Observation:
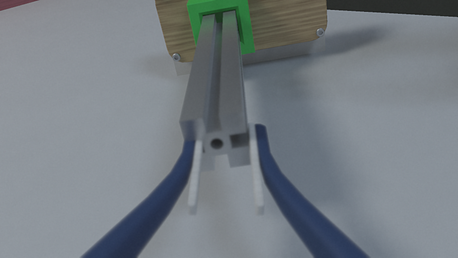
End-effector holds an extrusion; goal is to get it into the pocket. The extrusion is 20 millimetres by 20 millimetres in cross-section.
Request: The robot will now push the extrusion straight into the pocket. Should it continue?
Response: Yes. It's lined up and straight, so slide it straight in.
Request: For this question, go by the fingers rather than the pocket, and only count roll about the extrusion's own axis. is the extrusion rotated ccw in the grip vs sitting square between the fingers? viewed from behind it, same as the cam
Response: yes
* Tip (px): (221, 29)
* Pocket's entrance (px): (221, 29)
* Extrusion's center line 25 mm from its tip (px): (221, 41)
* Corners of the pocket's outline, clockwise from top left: (202, 15), (235, 9), (241, 42), (209, 48)
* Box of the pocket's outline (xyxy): [202, 9, 241, 48]
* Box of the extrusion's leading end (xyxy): [203, 10, 240, 47]
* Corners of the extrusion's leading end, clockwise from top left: (203, 16), (234, 10), (240, 42), (209, 47)
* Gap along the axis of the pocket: 0.2 mm
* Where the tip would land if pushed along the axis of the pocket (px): (221, 29)
